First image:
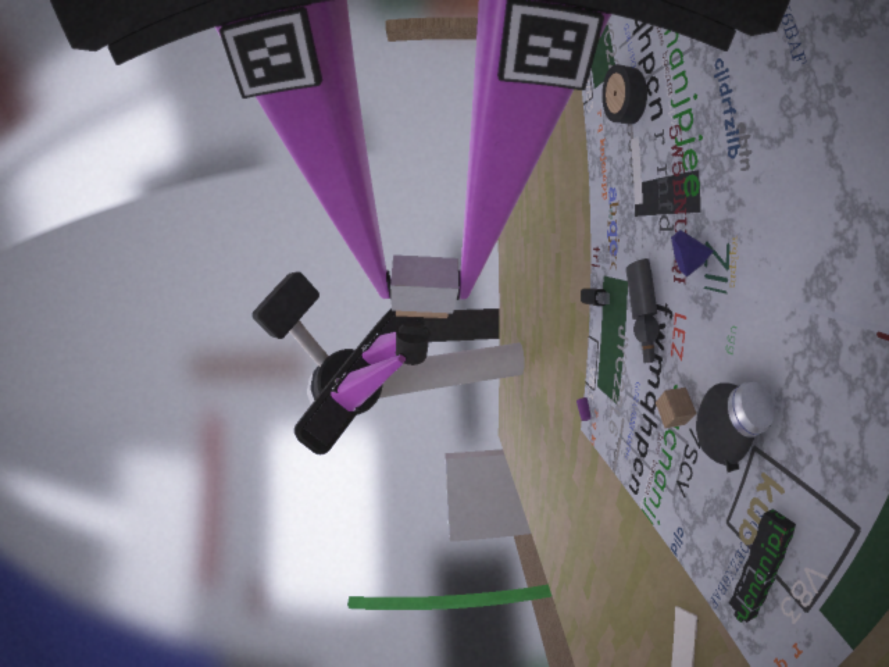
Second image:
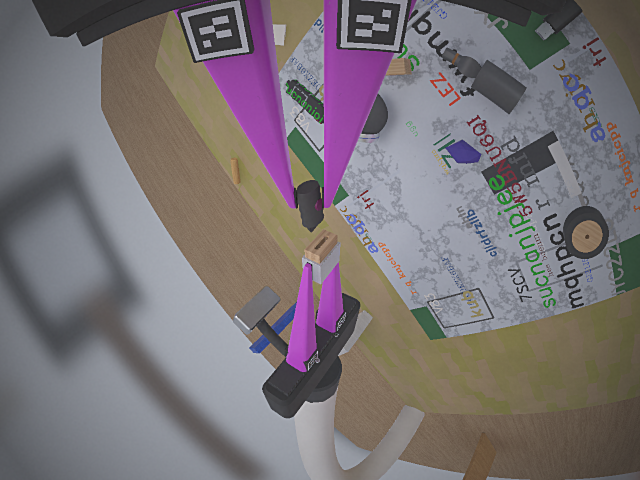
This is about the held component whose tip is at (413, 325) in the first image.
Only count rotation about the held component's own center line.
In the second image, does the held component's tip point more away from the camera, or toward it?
Away
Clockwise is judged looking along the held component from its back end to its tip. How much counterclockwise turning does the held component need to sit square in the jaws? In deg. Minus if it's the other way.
+28
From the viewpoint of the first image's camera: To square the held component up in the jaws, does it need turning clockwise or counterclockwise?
Clockwise
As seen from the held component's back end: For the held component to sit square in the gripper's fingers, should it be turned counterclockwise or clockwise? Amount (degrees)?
Counterclockwise, 28 degrees
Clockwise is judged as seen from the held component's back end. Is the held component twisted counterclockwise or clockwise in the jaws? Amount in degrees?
Clockwise, 28 degrees
